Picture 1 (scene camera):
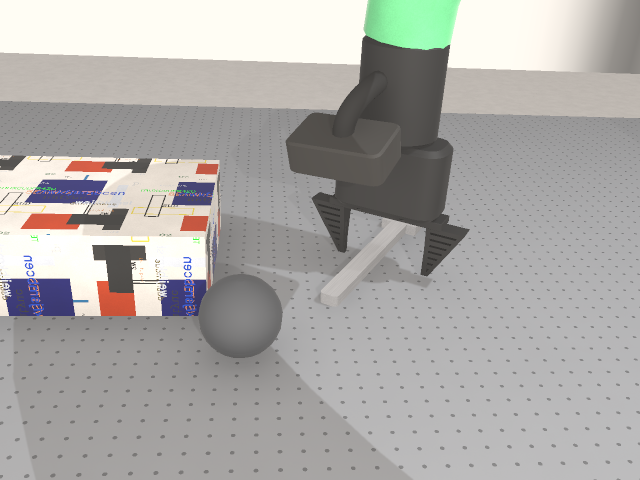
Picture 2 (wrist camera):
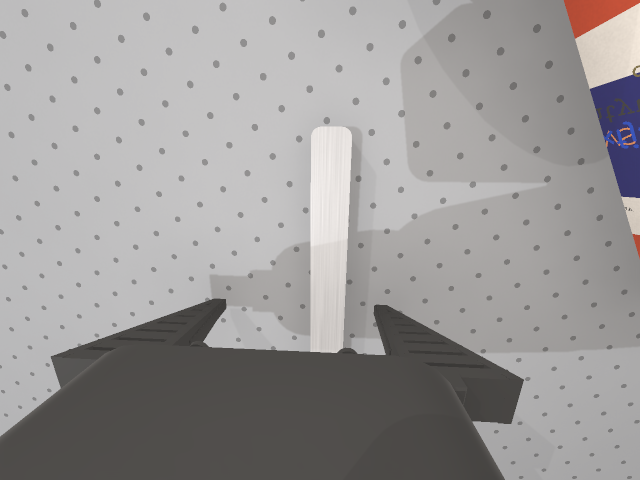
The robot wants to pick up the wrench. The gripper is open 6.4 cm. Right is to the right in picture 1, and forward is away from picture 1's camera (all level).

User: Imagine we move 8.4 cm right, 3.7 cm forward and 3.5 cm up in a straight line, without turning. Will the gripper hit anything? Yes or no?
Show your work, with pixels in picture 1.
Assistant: Path of the gripper's tip: (382, 262) to (486, 206)
Height above the table: 0.4 cm to 3.9 cm
Nothing is in the way.
Answer: No
